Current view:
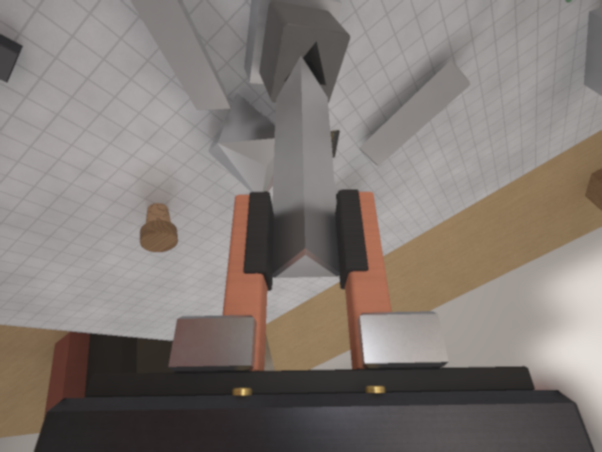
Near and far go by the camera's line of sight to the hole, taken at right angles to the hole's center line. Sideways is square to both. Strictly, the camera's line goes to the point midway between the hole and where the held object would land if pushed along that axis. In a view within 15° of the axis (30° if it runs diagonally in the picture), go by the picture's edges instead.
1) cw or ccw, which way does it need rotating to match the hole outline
cw
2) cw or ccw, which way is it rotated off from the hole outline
ccw
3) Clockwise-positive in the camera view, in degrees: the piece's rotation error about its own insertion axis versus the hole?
-17°
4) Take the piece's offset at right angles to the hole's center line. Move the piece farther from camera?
Yes
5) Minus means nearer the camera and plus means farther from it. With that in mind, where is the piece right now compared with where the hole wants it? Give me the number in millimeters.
-13 mm
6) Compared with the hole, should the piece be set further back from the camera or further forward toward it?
Further back
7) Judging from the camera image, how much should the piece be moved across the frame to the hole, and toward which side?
7 mm toward the right
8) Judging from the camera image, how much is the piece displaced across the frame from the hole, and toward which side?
7 mm toward the left
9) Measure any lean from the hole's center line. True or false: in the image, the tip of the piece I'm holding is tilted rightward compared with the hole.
True
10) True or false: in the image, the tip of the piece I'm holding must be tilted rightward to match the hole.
False
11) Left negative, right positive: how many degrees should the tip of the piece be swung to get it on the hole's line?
-17°
